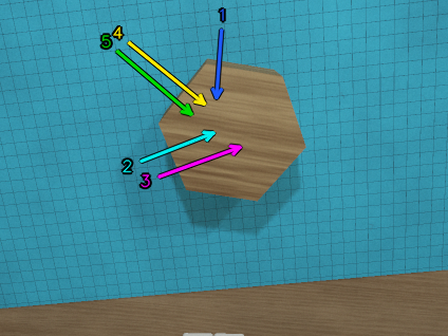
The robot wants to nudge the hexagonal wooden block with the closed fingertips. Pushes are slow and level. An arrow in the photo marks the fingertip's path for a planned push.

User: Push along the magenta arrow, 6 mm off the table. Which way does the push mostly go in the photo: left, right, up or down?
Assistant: right

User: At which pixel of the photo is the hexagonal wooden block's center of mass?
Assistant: (231, 127)

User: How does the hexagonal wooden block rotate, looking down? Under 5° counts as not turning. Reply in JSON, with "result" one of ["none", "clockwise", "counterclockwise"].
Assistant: {"result": "counterclockwise"}
